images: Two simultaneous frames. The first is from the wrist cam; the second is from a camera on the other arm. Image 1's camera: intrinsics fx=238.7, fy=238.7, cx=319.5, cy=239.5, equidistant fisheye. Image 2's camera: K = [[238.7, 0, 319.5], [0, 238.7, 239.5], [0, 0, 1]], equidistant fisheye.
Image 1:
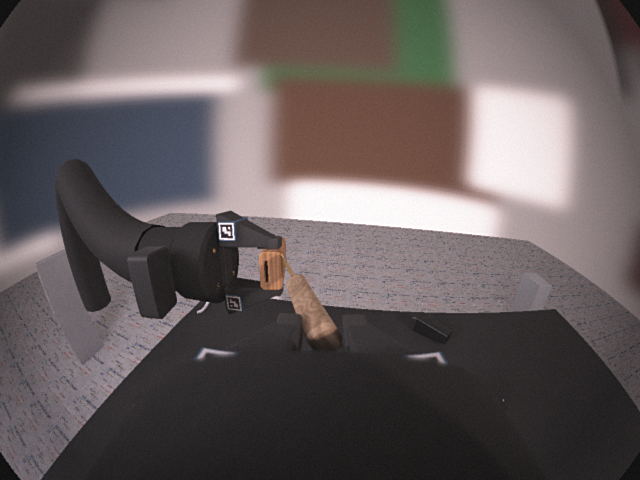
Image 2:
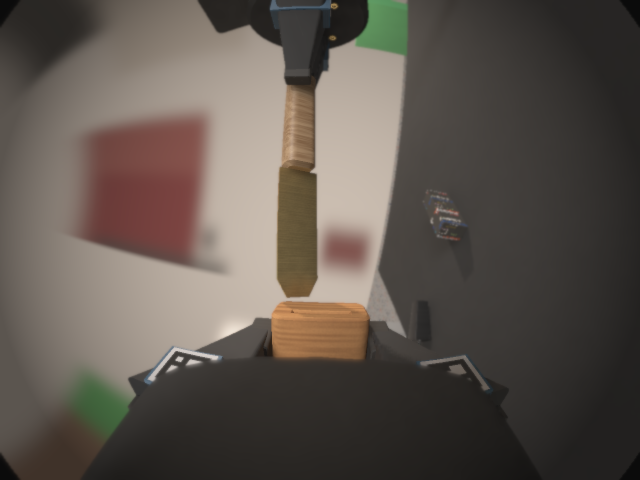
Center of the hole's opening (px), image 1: (266, 272)
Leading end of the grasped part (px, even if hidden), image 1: (286, 261)
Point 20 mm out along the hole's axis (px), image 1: (263, 281)
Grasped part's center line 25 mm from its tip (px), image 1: (290, 269)
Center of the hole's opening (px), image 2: (321, 312)
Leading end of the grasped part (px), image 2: (297, 297)
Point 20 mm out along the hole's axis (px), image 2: (322, 257)
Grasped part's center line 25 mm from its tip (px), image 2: (297, 239)
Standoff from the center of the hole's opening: 0.5 mm
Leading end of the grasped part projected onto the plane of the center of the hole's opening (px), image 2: (297, 298)
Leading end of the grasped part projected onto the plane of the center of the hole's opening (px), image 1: (286, 260)
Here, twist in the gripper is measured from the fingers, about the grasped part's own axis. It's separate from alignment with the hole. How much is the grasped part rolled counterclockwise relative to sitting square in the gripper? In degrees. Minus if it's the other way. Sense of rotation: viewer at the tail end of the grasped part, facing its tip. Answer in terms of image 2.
+30
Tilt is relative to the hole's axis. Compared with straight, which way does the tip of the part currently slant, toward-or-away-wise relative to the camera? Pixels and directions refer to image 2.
Toward the camera
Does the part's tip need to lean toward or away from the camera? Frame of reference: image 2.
It needs to lean away from the camera.
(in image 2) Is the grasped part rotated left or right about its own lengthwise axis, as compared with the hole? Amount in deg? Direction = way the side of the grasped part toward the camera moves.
29° right
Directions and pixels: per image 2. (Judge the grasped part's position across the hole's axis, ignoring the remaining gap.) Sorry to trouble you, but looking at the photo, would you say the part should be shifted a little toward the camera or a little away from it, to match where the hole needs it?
toward
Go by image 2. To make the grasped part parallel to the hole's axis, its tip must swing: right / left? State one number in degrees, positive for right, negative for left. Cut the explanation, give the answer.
-2
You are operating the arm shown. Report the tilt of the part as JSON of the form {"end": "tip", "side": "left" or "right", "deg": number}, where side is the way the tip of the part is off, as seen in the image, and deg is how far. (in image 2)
{"end": "tip", "side": "right", "deg": 2}
